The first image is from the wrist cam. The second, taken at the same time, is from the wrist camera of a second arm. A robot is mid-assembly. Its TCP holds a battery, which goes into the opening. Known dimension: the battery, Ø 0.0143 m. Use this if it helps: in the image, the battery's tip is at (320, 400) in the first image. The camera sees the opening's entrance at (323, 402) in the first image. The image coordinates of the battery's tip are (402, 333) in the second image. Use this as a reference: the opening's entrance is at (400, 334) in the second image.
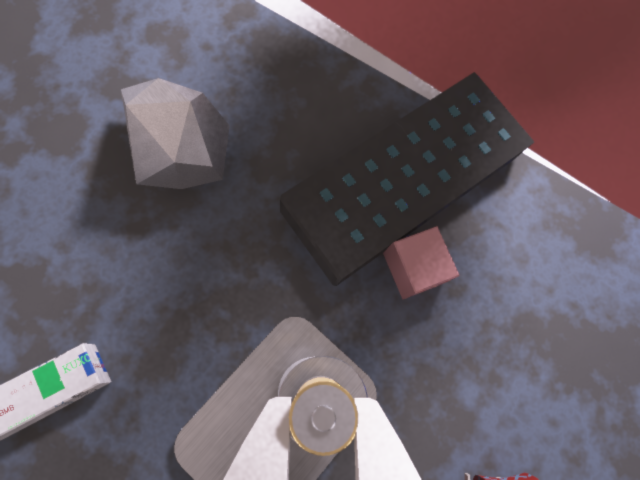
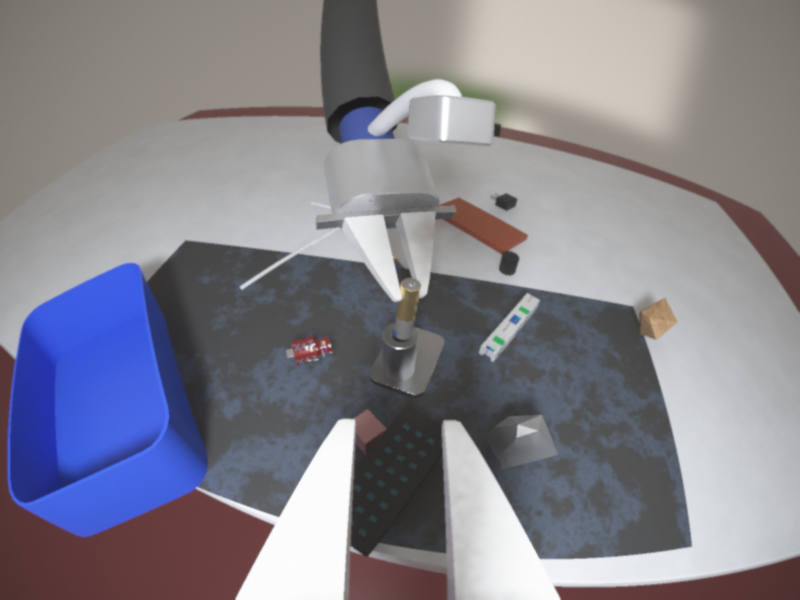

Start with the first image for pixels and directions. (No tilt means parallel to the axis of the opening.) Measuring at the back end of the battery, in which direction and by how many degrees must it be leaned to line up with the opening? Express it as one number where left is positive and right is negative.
-4°
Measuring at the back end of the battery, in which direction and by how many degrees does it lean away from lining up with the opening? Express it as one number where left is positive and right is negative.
+4°
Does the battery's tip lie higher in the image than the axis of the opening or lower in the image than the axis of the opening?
Higher
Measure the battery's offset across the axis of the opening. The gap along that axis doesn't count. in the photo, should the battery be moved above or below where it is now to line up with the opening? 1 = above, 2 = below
2
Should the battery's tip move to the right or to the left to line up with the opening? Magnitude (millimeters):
Right, 1.3 mm
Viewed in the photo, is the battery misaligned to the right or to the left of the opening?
Left
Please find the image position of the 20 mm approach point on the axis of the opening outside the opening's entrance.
(330, 408)
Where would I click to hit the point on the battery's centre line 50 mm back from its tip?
(323, 418)
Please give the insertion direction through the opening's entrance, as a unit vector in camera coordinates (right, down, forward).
[-0.09, 0.26, 0.96]
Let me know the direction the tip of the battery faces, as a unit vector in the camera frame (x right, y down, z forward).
[-0.02, 0.26, 0.97]
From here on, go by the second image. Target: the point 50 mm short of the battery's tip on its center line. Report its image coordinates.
(411, 284)
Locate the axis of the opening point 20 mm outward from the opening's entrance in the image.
(401, 317)
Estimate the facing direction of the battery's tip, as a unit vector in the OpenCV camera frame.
[-0.11, 0.74, 0.66]
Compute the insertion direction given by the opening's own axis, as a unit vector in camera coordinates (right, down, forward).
[-0.04, 0.73, 0.68]
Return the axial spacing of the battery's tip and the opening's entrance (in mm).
2.6 mm
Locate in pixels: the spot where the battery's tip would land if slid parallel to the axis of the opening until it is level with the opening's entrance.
(402, 335)
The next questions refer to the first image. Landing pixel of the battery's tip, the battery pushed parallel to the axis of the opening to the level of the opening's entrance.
(319, 399)
